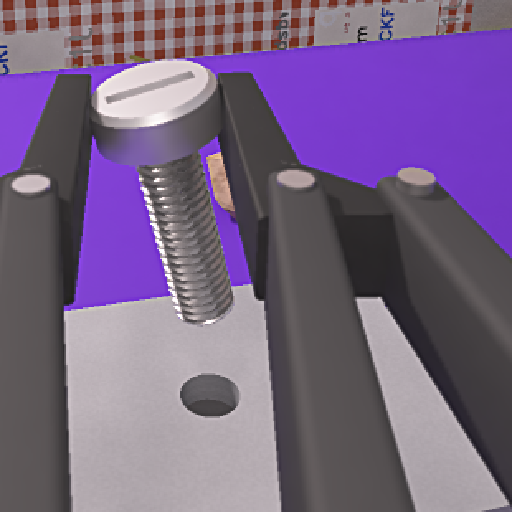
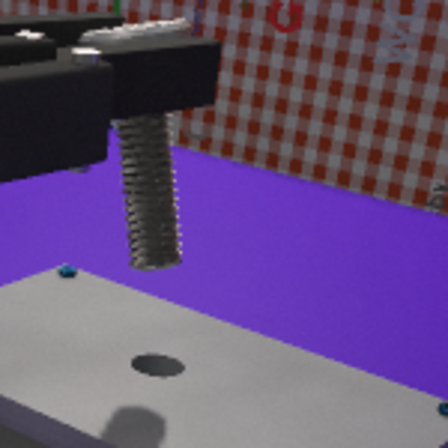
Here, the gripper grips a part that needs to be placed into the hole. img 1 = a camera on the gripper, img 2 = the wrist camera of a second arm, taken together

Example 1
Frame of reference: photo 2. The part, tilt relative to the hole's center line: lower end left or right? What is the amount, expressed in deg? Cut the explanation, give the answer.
right, 12°
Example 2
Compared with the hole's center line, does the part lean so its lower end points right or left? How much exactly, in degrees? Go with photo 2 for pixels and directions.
right, 12°
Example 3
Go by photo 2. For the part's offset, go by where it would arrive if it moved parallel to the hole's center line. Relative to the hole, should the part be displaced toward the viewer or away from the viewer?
Away from the viewer
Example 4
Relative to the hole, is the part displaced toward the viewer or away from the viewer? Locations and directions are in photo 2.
Toward the viewer
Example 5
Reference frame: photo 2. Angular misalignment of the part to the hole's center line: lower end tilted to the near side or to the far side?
near side
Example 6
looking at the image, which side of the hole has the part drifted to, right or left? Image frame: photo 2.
left
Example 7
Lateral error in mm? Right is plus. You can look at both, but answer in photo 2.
-3.2 mm
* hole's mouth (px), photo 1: (210, 394)
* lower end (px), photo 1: (205, 305)
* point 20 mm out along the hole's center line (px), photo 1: (211, 314)
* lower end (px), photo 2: (156, 264)
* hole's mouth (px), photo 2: (157, 365)
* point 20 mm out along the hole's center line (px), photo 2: (168, 282)
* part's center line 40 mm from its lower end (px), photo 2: (138, 71)
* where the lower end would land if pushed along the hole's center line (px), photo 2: (143, 365)
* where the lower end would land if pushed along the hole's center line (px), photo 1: (203, 404)
